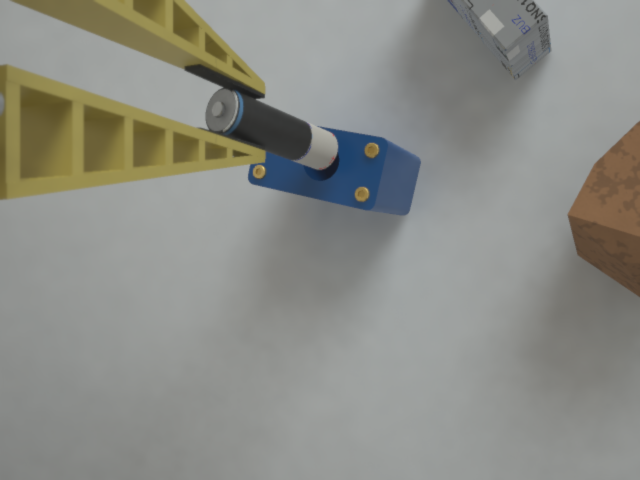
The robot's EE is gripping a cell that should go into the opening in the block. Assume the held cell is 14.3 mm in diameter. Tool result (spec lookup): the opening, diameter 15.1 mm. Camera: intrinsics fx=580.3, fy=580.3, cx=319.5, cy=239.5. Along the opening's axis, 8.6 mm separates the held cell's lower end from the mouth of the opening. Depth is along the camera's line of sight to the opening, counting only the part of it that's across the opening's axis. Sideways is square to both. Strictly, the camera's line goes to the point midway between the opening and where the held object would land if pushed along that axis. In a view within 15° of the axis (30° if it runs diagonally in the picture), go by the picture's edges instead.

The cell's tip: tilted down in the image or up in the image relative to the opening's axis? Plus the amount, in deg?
2° down
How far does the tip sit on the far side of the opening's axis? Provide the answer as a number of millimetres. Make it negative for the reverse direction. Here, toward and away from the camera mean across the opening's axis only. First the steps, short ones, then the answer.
Tip at (322, 150), opening at (321, 161)
Gap along the axis ≈ 8.6 mm
Pushed straight in, it lands at (331, 153)
Its miss has a component of 7.9 px closer to the camera
Scale that way ≈ 2.39 px/mm
Offset = 7.9 / 2.39 = 3.3 mm
Answer: -3.3
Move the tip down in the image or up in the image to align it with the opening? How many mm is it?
3.9 mm down
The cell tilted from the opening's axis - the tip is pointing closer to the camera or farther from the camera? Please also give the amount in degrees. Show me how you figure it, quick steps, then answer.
Tip at (322, 150)
50 mm back along its center line: (220, 110)
If it were straight, that would be at (254, 126)
The difference has a component of 41.4 px farther from the camera
At about 2.89 px/mm, that's 41.4 / 2.89 = 14.3 mm
Its rear end leans asin(14.3 / 50) = 17° that way, so its tip points closer to the camera
Answer: 17° closer
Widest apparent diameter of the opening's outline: 40 px
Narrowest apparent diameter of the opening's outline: 36 px
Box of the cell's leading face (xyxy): [307, 131, 338, 169]
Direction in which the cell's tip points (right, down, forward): [0.62, 0.12, 0.78]
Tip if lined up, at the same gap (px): (311, 158)
